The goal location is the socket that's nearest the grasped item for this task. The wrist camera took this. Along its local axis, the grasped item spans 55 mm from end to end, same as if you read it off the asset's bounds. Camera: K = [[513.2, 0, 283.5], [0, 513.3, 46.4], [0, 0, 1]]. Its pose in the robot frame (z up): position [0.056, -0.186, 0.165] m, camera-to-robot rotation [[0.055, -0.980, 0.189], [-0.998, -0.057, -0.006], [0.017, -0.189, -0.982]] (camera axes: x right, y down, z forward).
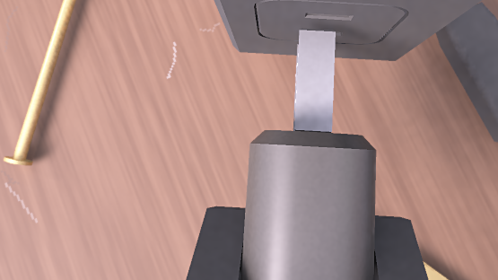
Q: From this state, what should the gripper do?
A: Move the grasped item 1.8 mm to the right and 3.2 mm toward the viewer. Then push it straight in.
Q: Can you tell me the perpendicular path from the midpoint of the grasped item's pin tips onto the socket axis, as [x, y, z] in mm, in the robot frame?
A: [0.0, -1.5, 3.3]
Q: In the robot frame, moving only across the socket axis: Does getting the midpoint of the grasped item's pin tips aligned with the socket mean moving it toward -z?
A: No
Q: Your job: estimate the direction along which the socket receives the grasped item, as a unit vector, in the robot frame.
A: [1.00, 0.00, 0.00]
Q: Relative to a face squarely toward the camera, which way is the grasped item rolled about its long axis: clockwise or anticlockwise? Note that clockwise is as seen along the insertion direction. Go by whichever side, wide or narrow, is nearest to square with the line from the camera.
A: Clockwise
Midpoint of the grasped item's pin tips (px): (315, 37)
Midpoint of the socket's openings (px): (325, 25)
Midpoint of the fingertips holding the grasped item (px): (306, 226)
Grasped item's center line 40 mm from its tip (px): (305, 262)
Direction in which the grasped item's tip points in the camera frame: [0.05, -0.98, 0.19]
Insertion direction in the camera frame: [0.06, -0.98, 0.19]
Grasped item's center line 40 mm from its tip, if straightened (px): (305, 262)
